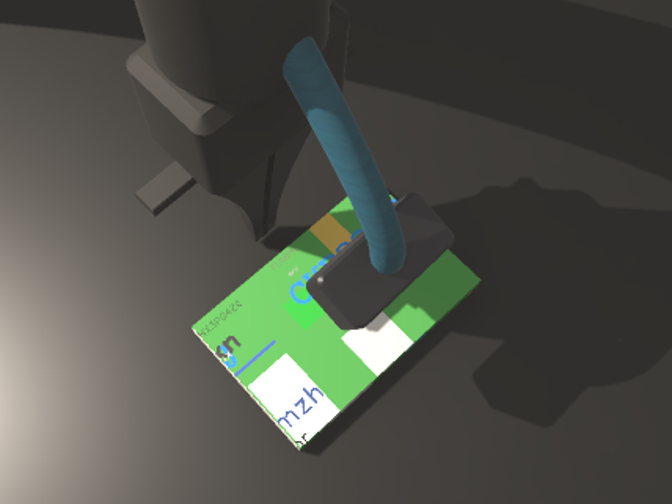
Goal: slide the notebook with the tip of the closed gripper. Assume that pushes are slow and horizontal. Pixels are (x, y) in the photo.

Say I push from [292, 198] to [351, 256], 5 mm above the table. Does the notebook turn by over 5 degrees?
Yes
